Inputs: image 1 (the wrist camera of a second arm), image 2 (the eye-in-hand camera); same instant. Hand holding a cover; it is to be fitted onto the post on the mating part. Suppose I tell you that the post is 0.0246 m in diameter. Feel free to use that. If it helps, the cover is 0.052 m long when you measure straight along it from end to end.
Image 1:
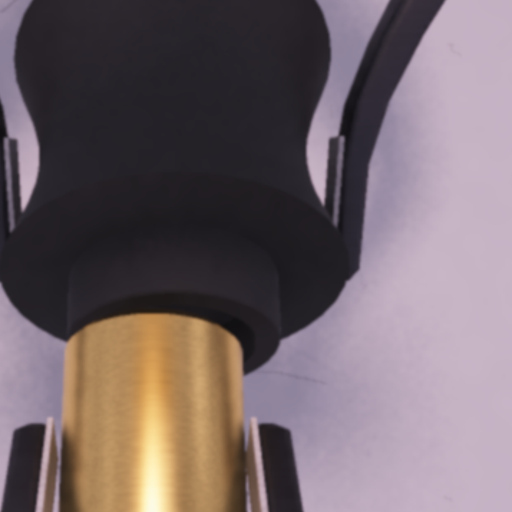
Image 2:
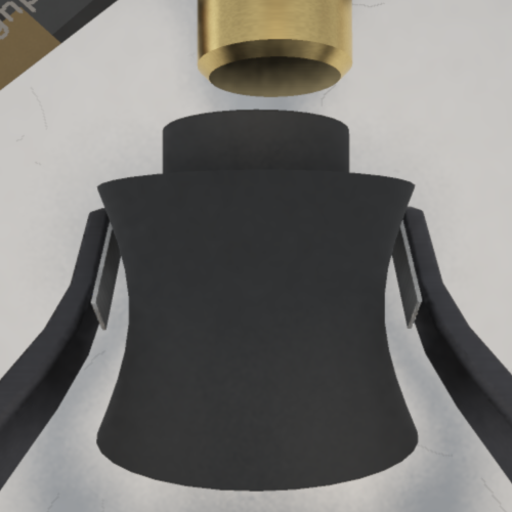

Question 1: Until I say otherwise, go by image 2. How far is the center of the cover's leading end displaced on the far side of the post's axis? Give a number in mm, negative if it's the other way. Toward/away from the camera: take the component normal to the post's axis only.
12.1
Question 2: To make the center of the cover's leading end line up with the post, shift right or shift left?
right
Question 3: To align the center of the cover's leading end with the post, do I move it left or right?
right
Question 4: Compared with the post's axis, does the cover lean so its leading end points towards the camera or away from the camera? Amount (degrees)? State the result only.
0°
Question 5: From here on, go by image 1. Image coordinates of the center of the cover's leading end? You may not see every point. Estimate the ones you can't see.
x=173, y=346
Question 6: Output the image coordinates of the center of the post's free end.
x=153, y=345
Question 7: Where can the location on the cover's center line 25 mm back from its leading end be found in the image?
x=172, y=211
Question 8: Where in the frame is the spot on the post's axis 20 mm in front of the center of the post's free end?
x=153, y=223
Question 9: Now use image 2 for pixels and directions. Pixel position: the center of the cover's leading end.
x=255, y=132
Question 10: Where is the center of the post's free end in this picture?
x=274, y=79
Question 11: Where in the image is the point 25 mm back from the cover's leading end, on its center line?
x=256, y=270
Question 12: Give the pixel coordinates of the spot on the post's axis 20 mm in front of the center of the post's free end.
x=275, y=204
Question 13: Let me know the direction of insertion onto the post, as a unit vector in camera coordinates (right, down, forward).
[-0.01, -1.00, 0.03]
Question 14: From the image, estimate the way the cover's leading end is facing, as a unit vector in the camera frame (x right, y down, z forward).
[-0.01, -1.00, 0.03]
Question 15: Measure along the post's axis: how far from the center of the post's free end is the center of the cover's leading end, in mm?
5.9 mm
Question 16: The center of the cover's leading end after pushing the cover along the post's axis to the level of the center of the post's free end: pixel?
x=255, y=99
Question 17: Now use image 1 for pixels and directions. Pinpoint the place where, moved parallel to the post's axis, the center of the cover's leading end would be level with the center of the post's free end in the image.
x=173, y=381
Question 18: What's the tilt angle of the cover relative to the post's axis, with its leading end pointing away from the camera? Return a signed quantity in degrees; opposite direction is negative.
0
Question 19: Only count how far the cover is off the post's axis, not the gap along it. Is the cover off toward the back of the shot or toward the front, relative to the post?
Toward the back
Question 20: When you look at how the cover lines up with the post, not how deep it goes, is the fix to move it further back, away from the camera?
No
